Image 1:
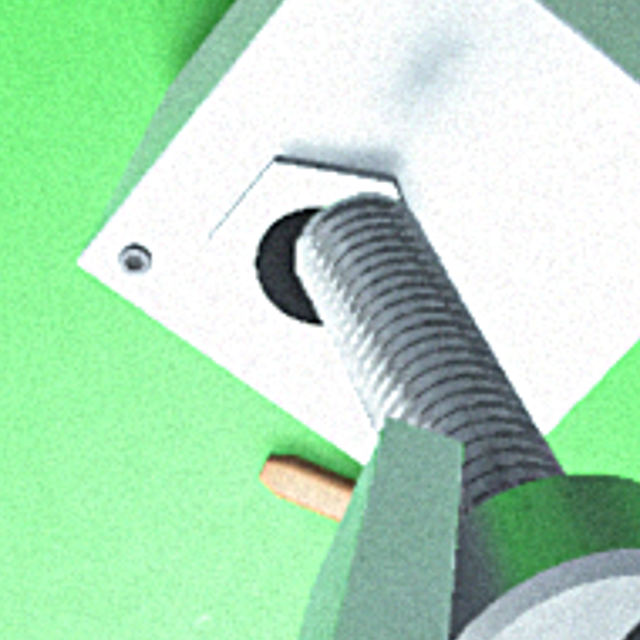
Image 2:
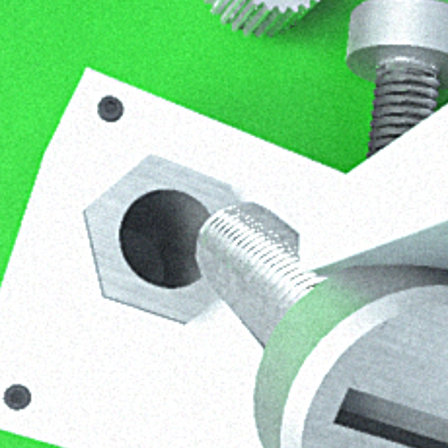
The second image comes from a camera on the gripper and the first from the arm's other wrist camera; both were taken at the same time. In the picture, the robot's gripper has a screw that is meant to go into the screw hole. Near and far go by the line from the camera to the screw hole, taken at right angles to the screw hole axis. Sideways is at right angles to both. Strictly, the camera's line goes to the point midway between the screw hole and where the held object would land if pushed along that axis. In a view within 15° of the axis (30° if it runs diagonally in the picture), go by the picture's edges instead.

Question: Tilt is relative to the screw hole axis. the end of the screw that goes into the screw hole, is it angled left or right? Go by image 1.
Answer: left

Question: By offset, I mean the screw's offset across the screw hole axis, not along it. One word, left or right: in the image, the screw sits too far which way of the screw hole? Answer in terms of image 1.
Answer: right

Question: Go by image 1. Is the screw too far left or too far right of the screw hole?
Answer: right

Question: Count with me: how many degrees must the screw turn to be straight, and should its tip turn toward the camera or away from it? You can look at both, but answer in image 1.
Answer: 4 degrees, away from the camera.

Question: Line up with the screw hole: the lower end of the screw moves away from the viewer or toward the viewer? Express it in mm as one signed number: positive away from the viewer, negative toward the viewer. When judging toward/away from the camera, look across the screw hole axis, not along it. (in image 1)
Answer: 9.0

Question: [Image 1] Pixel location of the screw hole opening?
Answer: (320, 267)

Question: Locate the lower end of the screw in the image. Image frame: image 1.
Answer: (359, 246)

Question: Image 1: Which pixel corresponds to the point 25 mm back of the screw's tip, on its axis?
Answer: (420, 363)

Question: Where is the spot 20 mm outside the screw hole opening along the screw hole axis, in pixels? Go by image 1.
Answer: (303, 337)

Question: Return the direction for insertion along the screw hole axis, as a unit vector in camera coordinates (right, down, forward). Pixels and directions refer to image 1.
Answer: [-0.02, -0.47, 0.88]

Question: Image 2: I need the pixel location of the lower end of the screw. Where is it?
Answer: (242, 248)

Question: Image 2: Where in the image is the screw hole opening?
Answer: (169, 238)

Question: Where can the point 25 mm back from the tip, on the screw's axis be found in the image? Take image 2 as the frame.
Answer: (284, 290)

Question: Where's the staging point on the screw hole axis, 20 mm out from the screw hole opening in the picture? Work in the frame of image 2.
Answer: (196, 220)

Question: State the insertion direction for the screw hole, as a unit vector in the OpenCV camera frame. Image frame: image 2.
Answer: [-0.36, 0.00, 0.93]

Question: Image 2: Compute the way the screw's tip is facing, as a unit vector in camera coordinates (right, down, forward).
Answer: [-0.33, -0.37, 0.87]

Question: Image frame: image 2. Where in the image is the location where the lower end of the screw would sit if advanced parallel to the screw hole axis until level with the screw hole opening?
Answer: (224, 257)

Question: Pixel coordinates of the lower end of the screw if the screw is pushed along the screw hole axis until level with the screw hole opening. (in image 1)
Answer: (366, 210)
